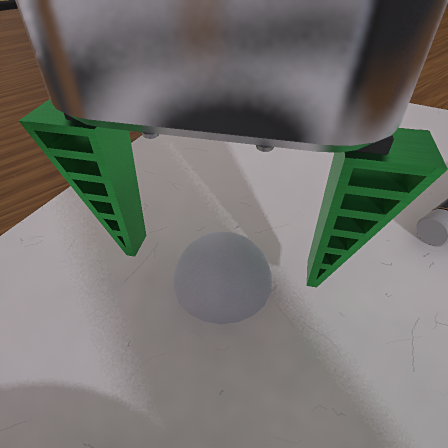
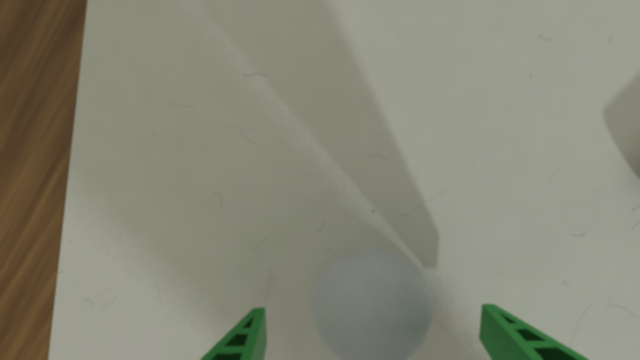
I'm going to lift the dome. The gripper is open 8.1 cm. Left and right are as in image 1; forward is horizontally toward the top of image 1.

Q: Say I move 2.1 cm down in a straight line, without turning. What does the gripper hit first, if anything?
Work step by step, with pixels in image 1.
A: Path of the gripper's tip: (220, 259) to (220, 286)
Height above the table: 1.5 cm to -0.6 cm
After 1.6 cm, a finger hits the table at (311, 282).
Answer: The table
